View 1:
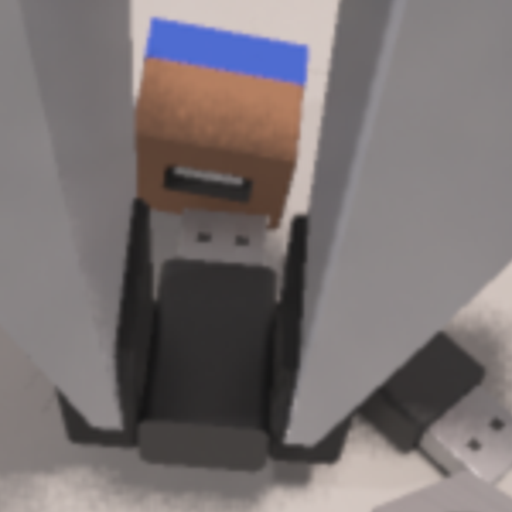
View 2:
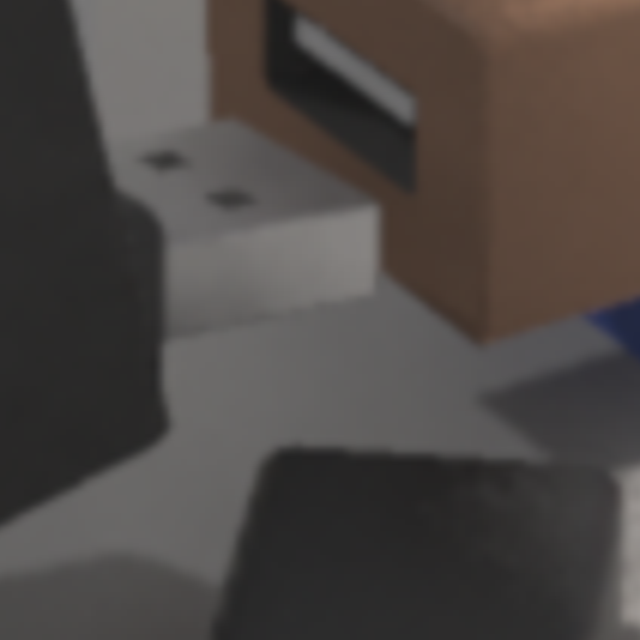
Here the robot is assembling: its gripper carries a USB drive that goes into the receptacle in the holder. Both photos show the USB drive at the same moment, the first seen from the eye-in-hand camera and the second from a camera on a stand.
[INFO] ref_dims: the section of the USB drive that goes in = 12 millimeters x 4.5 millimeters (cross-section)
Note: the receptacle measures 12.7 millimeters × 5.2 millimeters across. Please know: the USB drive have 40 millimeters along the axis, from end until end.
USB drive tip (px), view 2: x=305, y=205
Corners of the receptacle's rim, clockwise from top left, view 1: x=165, y=164, x=254, y=179, x=249, y=203, x=162, y=188
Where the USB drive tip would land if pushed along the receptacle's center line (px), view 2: x=378, y=183
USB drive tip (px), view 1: x=224, y=222
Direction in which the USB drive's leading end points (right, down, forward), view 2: [0.79, -0.15, 0.59]
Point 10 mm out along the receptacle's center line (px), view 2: x=145, y=148
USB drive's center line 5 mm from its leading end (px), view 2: x=209, y=225
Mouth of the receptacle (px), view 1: x=207, y=184

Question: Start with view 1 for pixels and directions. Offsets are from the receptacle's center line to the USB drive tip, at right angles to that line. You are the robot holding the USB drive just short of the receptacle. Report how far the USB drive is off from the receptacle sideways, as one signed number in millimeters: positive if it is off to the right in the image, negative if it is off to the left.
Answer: +3.1 mm

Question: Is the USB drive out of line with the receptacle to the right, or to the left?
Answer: right

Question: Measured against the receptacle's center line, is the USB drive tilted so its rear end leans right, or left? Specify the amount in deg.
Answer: Right, 1°

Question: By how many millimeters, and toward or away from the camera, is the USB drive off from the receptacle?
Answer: 3.3 mm away from the camera.

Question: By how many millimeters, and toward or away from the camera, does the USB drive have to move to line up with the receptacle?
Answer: 3.3 mm toward the camera.

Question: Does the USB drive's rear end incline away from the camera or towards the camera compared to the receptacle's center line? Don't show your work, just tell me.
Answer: Towards

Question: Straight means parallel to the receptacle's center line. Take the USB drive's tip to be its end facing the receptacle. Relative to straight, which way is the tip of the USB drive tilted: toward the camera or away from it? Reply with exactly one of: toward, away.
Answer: away
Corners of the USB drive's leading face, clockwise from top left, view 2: x=233, y=115, x=383, y=200, x=379, y=297, x=230, y=209
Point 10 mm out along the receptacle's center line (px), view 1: x=200, y=238
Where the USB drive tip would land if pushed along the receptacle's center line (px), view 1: x=227, y=202
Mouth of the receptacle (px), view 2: x=338, y=91

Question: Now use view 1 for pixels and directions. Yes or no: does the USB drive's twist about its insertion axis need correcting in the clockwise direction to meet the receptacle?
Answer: Yes

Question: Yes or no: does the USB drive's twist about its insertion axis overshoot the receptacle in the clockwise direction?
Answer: No
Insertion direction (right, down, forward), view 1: [0.08, -0.84, 0.53]
